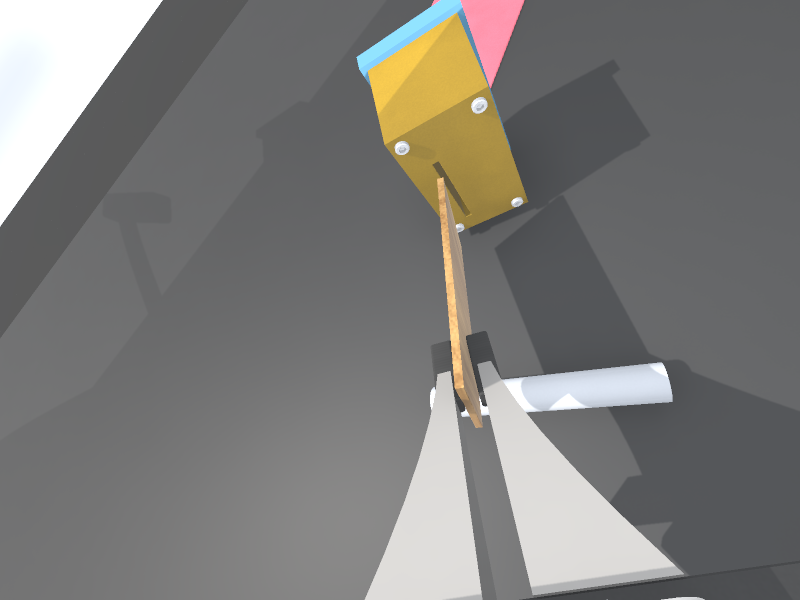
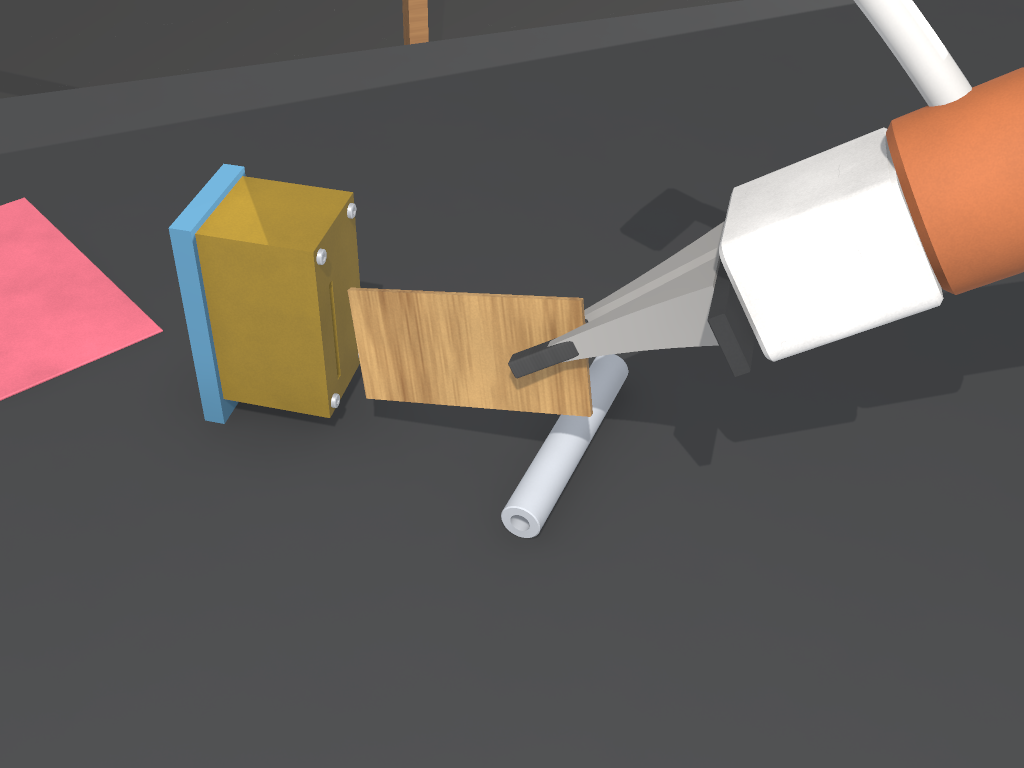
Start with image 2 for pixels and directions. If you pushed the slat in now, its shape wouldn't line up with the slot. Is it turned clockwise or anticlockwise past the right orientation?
It's turned clockwise past it.
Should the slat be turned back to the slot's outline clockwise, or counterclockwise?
counterclockwise
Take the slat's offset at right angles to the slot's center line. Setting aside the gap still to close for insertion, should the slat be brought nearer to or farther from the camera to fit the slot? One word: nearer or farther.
farther
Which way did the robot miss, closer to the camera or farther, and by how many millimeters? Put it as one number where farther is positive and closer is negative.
-3.9 mm
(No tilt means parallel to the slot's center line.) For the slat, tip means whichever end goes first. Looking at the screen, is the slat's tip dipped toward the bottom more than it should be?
Yes
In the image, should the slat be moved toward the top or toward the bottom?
Top
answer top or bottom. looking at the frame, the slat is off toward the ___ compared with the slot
bottom
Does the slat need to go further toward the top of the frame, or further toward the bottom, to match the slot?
Further toward the top
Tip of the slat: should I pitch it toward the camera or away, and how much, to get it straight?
Toward, 11.5°
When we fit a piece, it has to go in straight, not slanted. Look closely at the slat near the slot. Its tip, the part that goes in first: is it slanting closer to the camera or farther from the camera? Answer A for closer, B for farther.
B
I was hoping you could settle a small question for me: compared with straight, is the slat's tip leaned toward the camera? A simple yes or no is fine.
No
